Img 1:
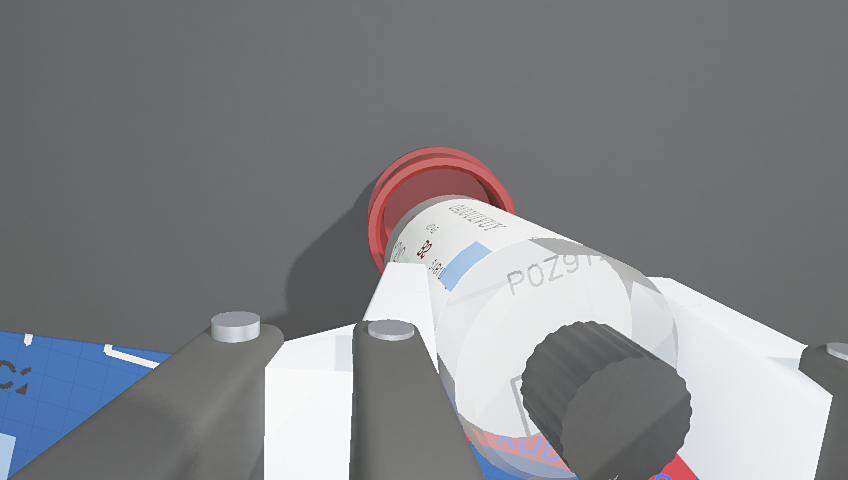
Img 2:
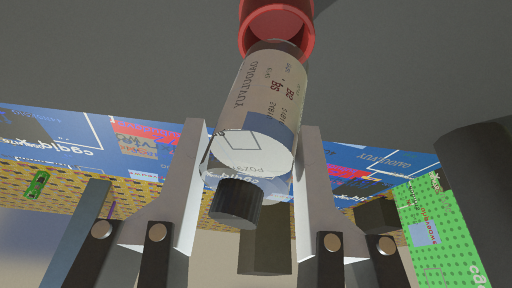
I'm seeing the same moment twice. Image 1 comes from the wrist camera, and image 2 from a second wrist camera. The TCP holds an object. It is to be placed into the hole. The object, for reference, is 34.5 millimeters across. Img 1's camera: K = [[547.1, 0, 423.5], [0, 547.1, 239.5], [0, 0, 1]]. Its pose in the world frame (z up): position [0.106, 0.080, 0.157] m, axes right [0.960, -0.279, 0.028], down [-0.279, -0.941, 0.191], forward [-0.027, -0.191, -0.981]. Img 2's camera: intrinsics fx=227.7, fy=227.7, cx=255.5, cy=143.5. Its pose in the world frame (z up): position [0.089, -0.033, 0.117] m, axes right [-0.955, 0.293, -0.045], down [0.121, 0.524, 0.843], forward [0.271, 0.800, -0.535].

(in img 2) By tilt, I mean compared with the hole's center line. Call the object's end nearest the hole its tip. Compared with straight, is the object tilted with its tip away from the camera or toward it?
It's tilted with its tip away from the camera.
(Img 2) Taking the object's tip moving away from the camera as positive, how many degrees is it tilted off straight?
2°
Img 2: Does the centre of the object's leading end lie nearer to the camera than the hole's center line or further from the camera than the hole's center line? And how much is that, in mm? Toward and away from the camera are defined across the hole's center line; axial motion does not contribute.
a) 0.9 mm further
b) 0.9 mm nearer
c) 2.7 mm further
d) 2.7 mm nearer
d
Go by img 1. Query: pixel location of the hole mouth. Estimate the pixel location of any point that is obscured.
(442, 232)
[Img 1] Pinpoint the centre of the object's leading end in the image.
(448, 259)
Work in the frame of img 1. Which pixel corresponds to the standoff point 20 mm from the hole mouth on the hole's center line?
(447, 246)
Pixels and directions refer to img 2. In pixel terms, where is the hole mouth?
(276, 44)
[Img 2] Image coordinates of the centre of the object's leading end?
(276, 66)
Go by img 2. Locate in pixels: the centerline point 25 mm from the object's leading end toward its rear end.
(267, 100)
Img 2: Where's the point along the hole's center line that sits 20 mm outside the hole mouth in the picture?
(276, 66)
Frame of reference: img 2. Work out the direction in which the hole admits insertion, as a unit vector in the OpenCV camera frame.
[0.05, -0.84, 0.54]
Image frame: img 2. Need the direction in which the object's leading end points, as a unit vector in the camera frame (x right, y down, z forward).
[0.23, -0.81, 0.53]
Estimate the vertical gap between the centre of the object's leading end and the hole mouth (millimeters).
23.7 mm
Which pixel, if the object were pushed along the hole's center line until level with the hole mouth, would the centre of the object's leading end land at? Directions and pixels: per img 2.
(276, 40)
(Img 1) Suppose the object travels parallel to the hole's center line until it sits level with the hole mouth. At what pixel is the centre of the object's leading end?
(442, 241)
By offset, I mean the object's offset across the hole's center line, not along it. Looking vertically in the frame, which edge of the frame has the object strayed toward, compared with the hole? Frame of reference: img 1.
The bottom edge
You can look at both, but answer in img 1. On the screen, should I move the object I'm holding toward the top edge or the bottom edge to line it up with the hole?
top
